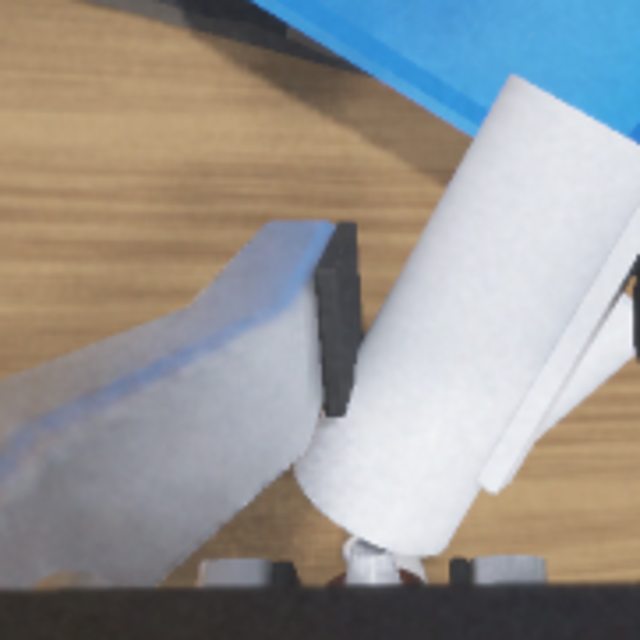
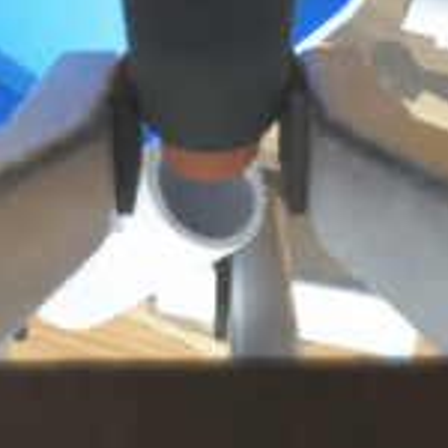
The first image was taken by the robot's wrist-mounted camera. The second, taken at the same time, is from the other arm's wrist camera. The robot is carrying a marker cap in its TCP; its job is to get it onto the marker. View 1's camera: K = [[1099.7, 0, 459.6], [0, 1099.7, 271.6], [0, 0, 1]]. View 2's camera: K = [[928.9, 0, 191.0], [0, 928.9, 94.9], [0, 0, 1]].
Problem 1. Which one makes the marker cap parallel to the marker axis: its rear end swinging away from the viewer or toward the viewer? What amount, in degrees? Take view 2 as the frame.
8° toward
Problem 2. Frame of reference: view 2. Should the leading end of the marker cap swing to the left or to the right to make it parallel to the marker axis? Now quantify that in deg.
31° left
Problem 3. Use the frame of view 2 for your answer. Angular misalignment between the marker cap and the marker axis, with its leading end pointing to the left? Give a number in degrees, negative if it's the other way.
-31
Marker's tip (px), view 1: (370, 546)
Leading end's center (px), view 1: (370, 503)
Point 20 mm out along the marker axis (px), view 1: (360, 393)
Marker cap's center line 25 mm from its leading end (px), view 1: (474, 322)
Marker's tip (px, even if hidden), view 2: (210, 164)
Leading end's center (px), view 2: (208, 184)
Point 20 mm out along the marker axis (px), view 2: (211, 229)
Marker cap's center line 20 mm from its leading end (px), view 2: (147, 225)
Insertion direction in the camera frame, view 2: [-0.03, -0.58, -0.81]
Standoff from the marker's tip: 6 mm
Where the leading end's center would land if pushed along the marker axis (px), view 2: (208, 163)
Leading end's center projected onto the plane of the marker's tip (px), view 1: (373, 546)
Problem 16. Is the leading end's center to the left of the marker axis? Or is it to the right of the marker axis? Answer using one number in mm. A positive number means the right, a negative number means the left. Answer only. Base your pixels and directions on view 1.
0
